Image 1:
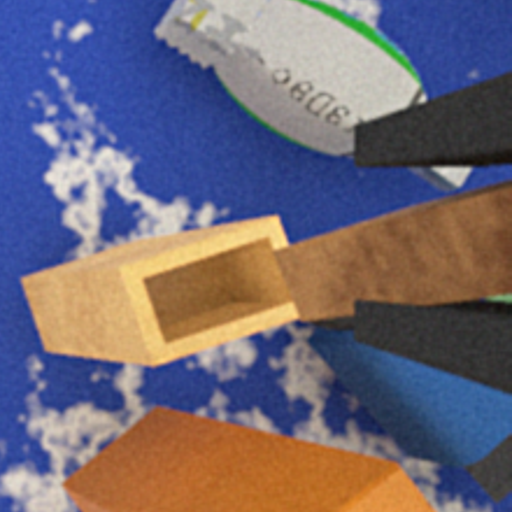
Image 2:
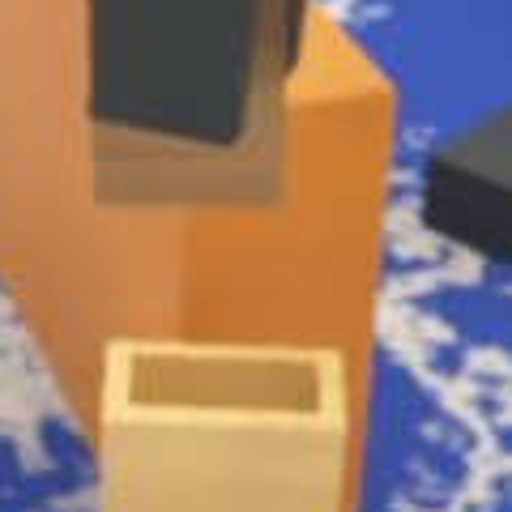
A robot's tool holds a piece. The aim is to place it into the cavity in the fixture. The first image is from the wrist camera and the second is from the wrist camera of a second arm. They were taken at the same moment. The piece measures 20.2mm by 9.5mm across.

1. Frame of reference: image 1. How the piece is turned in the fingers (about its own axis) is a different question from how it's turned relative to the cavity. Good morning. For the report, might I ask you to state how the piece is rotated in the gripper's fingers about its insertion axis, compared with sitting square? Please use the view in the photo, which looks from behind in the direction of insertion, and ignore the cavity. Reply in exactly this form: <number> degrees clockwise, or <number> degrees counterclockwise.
16.8 degrees counterclockwise
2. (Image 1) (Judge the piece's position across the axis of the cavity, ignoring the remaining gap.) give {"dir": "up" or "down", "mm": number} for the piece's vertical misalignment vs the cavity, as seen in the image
{"dir": "up", "mm": 2.6}
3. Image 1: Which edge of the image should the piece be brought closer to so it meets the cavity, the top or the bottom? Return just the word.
bottom
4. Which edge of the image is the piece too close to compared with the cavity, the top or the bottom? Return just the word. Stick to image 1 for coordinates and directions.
top
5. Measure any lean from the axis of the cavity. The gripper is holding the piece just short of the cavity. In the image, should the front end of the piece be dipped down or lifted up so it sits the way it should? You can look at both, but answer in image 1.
up
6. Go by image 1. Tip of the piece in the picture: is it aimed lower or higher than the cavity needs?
lower
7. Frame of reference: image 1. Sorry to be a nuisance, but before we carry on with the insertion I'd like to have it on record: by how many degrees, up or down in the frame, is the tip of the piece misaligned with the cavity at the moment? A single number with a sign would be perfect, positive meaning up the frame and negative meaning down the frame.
-5.3°
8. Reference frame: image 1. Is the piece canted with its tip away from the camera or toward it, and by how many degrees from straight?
Tip toward the camera, 1.7°
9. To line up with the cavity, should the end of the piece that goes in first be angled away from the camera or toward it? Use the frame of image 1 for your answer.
away
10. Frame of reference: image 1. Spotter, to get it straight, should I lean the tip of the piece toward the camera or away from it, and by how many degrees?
Away from the camera, 1.7°
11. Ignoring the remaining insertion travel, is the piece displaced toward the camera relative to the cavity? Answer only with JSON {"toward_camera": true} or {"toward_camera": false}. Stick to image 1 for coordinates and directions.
{"toward_camera": false}
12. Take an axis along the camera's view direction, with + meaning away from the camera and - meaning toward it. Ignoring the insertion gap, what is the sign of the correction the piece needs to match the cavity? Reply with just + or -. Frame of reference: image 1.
-
